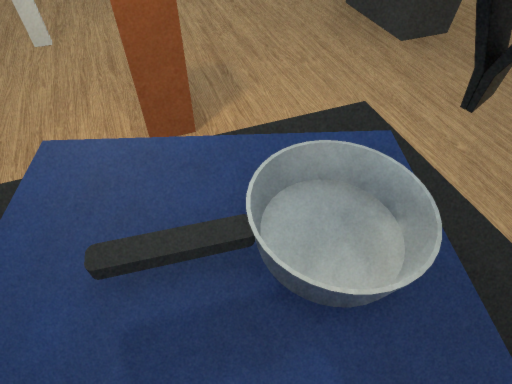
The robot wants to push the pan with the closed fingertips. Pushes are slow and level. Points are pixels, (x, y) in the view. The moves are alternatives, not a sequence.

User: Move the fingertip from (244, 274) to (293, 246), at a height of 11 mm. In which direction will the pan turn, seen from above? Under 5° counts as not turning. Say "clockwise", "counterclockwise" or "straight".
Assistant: straight

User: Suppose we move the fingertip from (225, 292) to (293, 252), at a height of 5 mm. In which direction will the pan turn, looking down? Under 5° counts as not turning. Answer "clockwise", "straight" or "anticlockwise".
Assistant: straight

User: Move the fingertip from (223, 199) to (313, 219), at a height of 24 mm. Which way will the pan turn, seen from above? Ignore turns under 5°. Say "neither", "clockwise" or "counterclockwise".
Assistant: neither

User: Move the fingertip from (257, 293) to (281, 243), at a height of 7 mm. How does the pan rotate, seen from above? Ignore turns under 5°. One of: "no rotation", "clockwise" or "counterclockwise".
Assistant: clockwise

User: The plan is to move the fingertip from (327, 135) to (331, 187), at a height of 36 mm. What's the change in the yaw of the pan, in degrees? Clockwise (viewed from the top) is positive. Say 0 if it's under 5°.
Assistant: 0

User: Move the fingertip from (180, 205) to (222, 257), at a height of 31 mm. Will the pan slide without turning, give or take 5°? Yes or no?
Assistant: No
